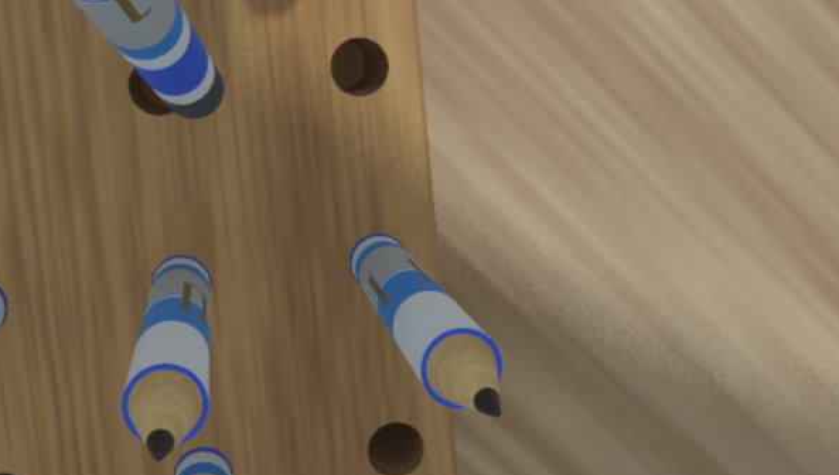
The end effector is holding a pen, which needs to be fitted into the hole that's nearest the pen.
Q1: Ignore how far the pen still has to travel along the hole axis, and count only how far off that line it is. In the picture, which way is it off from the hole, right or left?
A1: right
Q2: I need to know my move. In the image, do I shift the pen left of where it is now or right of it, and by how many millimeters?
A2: Left of it, 5.9 mm
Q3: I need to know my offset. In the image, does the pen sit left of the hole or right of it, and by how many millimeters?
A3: Right of it, 5.9 mm
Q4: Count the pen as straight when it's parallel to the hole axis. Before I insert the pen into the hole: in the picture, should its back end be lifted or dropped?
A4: Dropped
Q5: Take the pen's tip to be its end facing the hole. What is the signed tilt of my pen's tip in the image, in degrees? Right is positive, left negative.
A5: 6.8°
